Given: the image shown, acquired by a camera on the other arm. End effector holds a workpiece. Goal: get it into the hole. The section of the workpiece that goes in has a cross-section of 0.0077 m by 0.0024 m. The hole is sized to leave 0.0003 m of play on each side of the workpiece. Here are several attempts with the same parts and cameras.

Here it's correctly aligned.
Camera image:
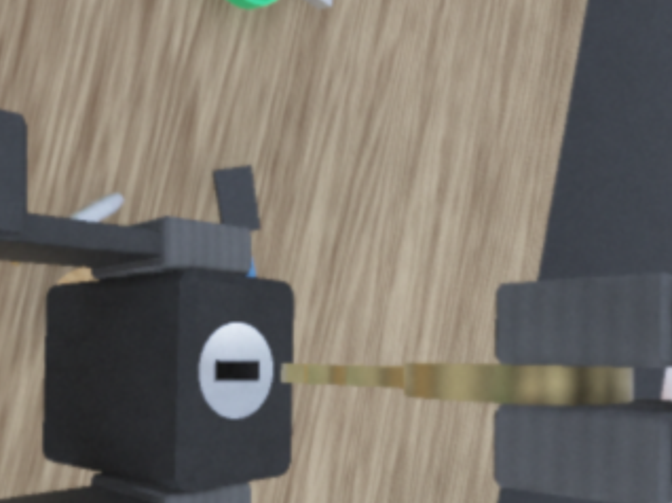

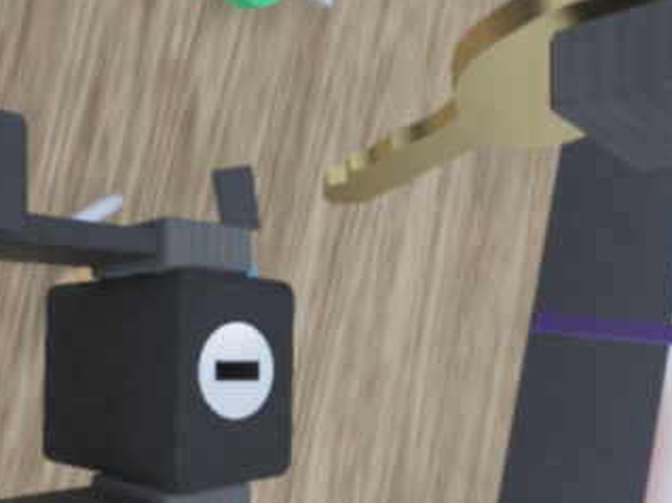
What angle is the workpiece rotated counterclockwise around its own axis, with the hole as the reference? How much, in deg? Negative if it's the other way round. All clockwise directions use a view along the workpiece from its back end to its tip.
-8

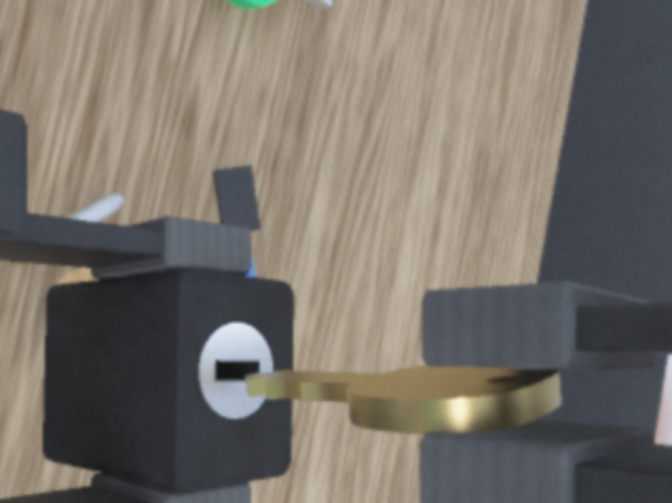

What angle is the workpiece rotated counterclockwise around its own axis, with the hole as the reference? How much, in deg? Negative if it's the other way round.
10

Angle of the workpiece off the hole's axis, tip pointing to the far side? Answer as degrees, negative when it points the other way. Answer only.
1

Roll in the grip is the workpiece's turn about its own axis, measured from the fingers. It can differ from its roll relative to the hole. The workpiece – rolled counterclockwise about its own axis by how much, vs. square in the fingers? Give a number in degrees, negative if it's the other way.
10

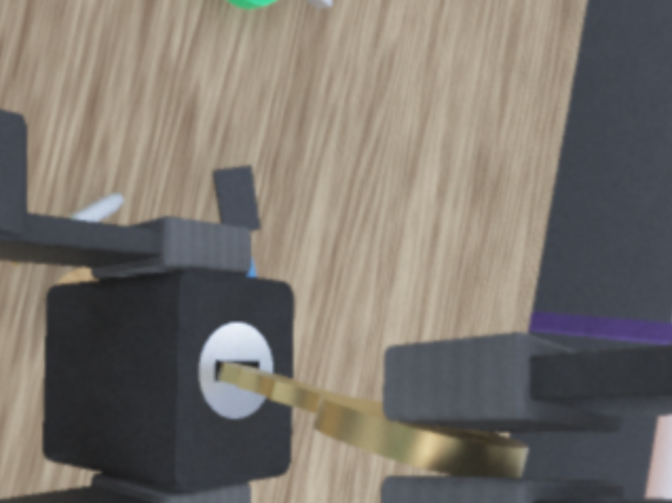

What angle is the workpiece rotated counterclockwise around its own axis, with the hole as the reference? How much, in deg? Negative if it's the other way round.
-7

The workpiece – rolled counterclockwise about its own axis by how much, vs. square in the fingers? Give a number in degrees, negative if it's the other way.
0

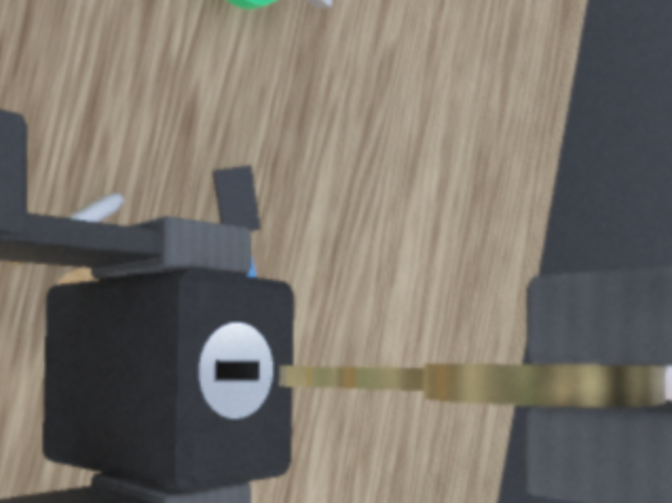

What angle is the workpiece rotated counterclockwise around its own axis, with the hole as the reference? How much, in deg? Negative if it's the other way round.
0

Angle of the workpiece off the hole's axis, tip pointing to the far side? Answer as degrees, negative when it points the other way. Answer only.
-4

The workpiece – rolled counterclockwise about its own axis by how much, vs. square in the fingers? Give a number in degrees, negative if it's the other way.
0

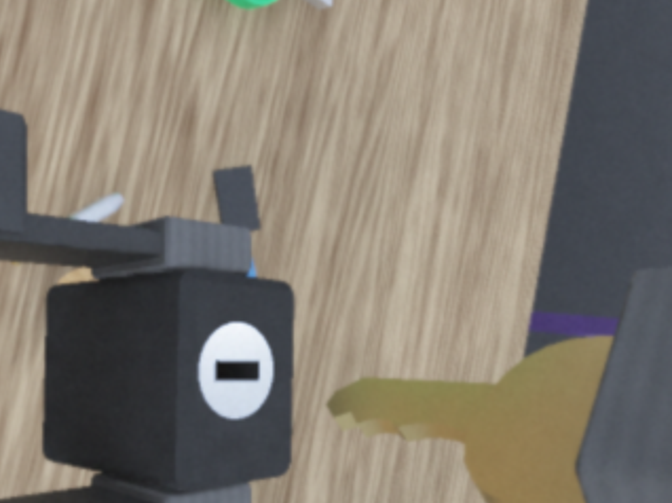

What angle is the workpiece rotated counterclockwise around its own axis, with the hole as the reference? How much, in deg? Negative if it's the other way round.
44

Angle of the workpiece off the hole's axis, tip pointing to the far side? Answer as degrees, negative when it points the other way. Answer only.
5

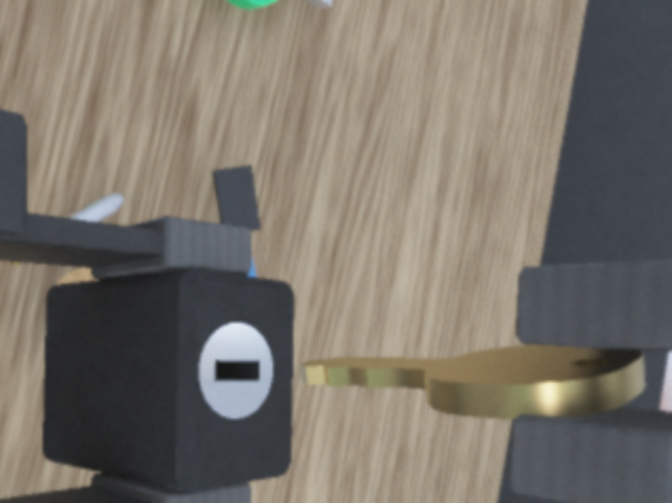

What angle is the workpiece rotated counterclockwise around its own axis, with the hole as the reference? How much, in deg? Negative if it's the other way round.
12

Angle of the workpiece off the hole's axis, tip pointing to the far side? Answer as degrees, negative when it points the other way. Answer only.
-1

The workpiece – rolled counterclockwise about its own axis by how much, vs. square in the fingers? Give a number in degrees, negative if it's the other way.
12

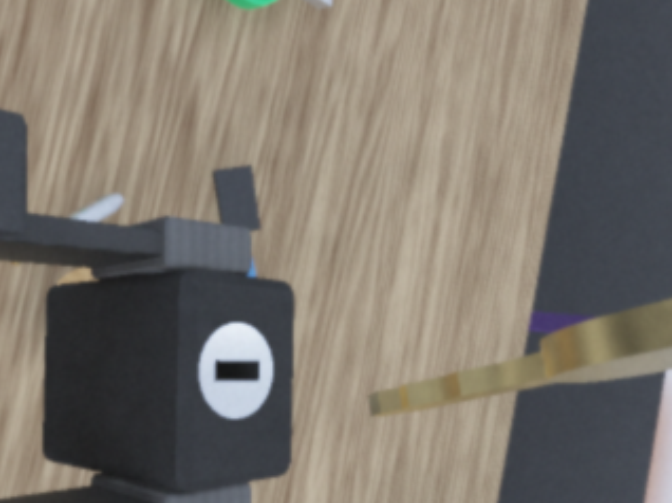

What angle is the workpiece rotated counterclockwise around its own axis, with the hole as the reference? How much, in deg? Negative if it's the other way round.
-1
